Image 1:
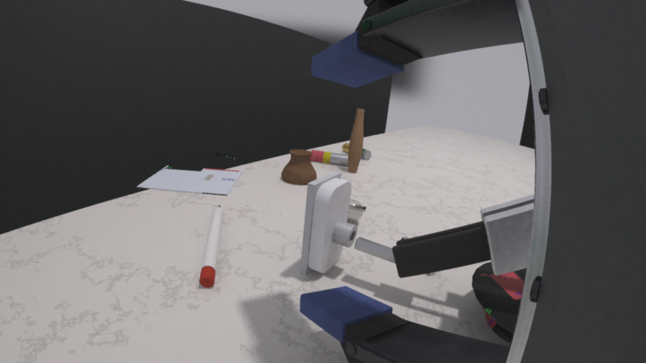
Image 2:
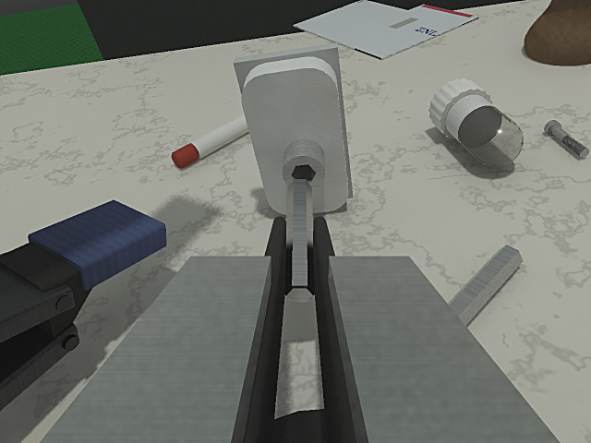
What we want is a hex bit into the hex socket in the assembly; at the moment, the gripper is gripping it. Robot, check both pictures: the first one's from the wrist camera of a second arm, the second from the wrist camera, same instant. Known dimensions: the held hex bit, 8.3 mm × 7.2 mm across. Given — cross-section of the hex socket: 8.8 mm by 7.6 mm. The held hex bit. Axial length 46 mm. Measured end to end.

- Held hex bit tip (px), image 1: x=356, y=242
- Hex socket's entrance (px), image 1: x=352, y=236
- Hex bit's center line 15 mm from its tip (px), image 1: x=378, y=250
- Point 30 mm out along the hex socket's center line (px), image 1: x=397, y=251
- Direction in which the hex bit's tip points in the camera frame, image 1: [-0.87, -0.27, 0.40]
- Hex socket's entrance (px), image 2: x=303, y=174
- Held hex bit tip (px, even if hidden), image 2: x=299, y=186
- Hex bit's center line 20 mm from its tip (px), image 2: x=299, y=227
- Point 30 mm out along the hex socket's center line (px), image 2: x=301, y=232
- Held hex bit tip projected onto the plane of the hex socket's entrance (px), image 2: x=300, y=179
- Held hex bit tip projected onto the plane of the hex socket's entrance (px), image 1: x=351, y=240
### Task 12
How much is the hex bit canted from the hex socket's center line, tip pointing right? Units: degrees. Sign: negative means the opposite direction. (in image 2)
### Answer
-1
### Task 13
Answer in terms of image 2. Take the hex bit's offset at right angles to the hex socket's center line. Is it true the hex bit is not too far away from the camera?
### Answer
No
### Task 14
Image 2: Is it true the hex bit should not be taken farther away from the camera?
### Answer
Yes
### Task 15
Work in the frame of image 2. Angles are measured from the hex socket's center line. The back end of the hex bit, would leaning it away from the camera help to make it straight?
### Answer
No
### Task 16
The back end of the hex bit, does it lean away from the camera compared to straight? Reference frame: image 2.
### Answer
Yes
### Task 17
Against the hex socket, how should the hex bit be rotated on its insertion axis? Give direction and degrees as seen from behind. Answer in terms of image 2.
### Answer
Anticlockwise 9°
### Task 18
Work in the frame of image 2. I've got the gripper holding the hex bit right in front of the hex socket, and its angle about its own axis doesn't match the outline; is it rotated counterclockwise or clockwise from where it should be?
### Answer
It's rotated 9° clockwise from where it should be.
